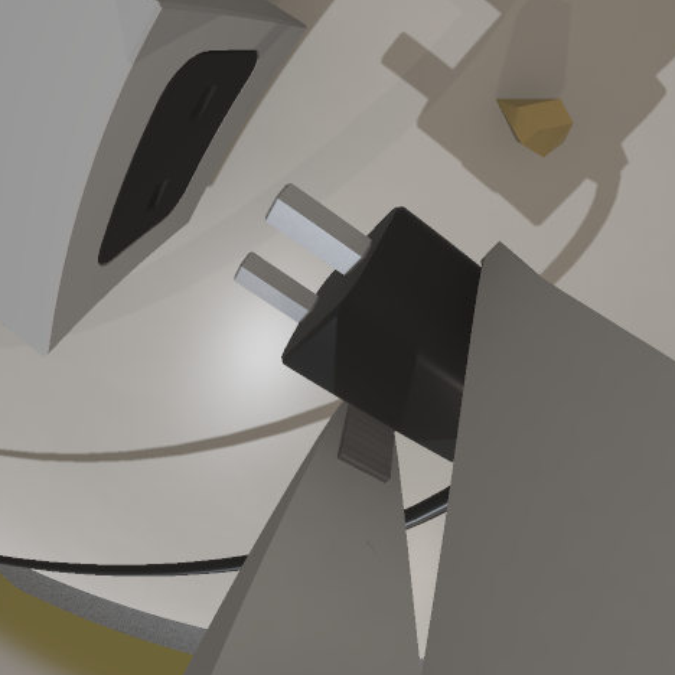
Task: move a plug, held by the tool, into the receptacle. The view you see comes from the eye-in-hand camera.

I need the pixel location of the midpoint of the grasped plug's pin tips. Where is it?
(256, 236)
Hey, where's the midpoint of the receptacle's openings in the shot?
(177, 152)
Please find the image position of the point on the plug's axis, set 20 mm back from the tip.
(348, 298)
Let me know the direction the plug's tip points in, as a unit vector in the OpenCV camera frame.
[-0.77, -0.53, -0.36]
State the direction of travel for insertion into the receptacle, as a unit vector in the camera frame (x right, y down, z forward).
[-0.77, -0.53, -0.36]
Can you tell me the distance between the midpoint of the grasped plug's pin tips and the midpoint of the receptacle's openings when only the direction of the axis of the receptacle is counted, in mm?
23.9
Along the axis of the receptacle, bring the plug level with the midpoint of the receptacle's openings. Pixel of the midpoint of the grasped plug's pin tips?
(150, 164)
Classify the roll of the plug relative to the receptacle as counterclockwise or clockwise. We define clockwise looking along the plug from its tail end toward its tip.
Counterclockwise
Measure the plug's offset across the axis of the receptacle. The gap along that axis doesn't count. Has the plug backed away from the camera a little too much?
No
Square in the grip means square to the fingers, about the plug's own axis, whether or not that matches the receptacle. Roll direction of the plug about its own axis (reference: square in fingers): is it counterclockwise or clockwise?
Counterclockwise
